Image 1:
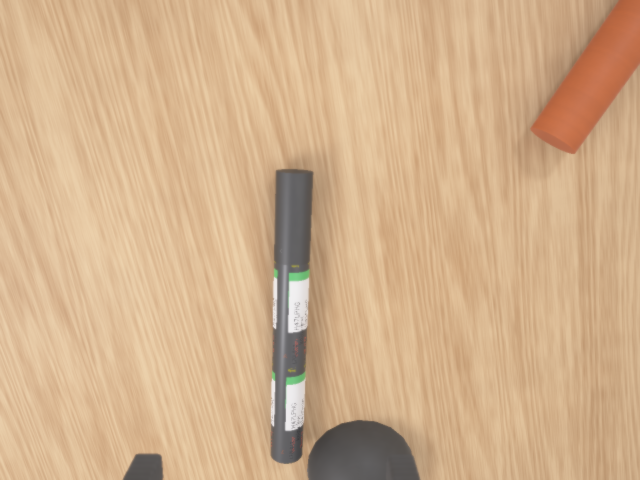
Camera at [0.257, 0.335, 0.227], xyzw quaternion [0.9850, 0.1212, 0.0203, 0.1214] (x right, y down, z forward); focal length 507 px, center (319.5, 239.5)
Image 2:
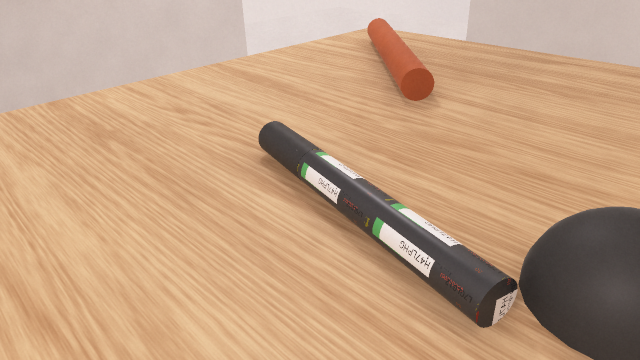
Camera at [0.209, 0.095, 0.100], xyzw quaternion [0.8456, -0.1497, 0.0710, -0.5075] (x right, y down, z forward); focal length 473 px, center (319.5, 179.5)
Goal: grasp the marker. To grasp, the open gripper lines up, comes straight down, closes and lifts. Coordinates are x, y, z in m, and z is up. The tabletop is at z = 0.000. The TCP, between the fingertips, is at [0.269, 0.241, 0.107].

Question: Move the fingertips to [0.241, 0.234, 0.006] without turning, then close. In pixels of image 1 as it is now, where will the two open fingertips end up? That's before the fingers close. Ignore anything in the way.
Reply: [163, 320] and [294, 321]

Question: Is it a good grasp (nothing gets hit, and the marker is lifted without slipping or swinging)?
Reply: No.

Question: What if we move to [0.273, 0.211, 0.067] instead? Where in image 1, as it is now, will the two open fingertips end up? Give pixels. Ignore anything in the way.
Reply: [191, 461] and [358, 462]

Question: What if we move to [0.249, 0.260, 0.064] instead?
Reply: [150, 322] and [327, 324]

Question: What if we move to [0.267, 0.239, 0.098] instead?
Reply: [161, 449] and [371, 450]

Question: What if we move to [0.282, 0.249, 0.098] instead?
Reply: [221, 431] and [432, 432]

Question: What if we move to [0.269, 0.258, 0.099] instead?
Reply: [182, 395] and [398, 396]

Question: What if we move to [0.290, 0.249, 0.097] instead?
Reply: [247, 433] and [455, 434]
